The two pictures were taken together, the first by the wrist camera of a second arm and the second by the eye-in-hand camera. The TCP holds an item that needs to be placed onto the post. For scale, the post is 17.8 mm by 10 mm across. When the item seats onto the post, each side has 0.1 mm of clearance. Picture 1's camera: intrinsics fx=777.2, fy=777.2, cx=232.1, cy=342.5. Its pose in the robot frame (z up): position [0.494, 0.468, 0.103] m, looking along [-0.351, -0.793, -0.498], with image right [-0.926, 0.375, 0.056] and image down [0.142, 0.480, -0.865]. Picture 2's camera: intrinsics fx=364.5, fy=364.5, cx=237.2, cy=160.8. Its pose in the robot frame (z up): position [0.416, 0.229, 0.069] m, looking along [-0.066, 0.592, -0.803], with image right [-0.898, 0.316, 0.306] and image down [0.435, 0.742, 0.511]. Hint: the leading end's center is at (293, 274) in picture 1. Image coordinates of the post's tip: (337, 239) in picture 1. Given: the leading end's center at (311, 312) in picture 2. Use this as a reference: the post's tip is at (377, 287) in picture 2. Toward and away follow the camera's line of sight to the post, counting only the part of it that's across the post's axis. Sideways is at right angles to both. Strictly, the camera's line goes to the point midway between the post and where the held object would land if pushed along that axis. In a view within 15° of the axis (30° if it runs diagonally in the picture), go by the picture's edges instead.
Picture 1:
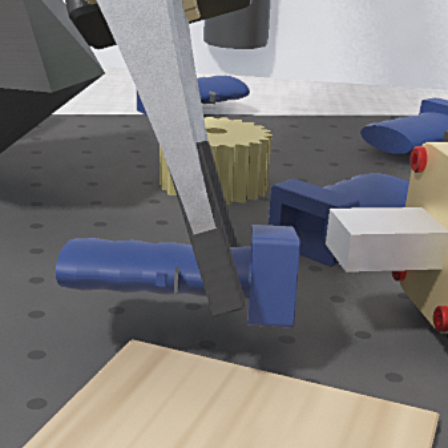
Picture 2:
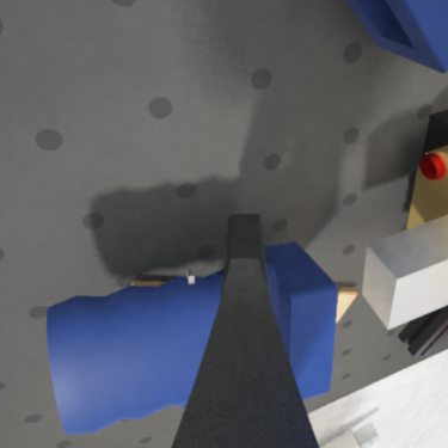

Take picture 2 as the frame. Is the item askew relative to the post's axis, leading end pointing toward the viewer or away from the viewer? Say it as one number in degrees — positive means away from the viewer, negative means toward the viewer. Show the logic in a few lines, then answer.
If it were straight, the item would be seen about 77° from end-on
It's seen about 66° from end-on
Its back end leans 77 - 66 = 11° toward the viewer, so its leading end points away from the viewer
Answer: 11
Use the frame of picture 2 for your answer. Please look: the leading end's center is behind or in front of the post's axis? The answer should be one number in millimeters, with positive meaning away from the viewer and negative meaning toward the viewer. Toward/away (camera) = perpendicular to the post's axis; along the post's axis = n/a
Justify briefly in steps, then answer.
Picture 2: leading end at (311, 312), post at (377, 287)
Picture 1: leading end at (293, 274), post at (337, 239)
Let g be the gap along the axis, d the offset away from picture 2's camera, and s the offset downward in picture 2
s ≈ -0.3 mm
In picture 2 it looks 16.6 mm out along the axis: 0.92 g + 0.4 d = 16.6
In picture 1 it looks 8.4 mm across the axis (down is positive): 0.79 d - 0.61 s = 8.4
Solving: g = 13.5 mm, d = 10.4 mm
Answer: 10.4
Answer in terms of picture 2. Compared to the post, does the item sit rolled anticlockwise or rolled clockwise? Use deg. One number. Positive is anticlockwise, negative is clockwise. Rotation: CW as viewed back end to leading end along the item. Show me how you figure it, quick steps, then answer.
Across its leading end, its midline runs from (308, 359) to (314, 259)
Matched to the post, that would run from (301, 347) to (322, 270)
So it's rolled about 15° anticlockwise
Answer: 15
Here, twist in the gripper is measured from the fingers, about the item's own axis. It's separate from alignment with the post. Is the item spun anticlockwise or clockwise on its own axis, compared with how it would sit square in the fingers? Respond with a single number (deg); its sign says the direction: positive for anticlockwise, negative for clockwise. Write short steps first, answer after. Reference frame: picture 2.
Across its leading end, its midline runs from (308, 359) to (314, 259)
Square in the fingers, that would run from (308, 359) to (314, 259)
So it's rolled about 0°
Answer: 0
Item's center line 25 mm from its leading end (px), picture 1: (192, 269)
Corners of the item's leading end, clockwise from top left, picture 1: (293, 226), (300, 240), (293, 329), (287, 303)
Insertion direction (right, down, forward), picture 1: [0.98, -0.05, 0.19]
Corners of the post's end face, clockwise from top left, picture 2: (367, 244), (397, 279), (387, 329), (362, 293)
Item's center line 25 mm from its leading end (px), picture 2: (210, 336)
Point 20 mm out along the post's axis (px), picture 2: (295, 320)
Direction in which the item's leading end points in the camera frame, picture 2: [0.95, -0.10, 0.29]
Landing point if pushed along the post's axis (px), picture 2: (361, 292)
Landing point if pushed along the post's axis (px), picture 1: (345, 273)
